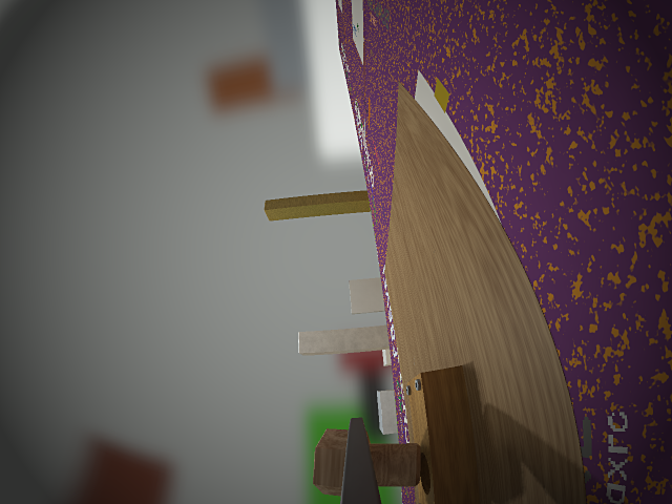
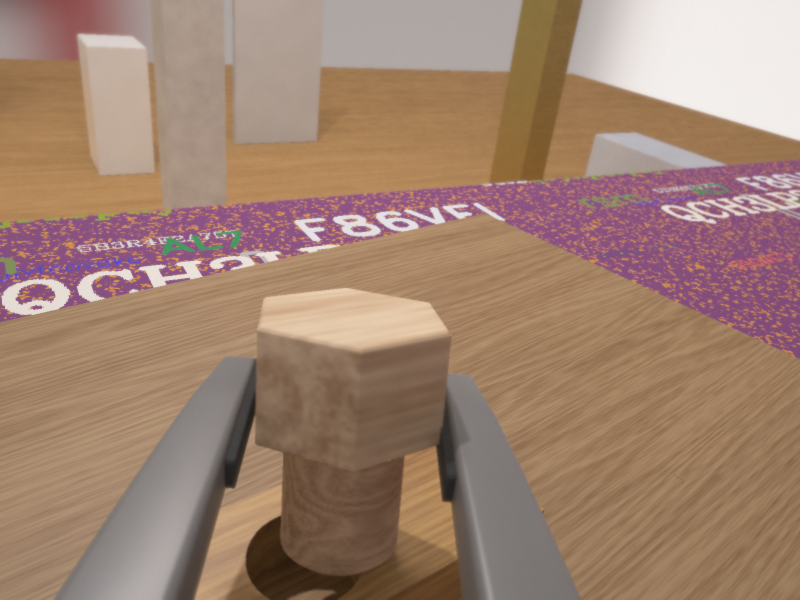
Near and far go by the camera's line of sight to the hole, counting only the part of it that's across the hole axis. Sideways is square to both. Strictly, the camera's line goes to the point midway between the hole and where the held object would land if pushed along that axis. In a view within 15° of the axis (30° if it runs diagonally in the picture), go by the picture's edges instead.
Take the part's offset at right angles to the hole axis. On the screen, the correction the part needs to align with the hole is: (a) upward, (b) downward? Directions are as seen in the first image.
(b) downward
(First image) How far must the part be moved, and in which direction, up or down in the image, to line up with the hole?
5.7 mm down
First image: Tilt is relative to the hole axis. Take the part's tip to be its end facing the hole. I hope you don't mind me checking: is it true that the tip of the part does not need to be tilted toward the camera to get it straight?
Yes
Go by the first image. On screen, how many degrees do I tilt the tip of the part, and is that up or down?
8°, up
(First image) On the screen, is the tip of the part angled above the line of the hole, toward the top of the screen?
No
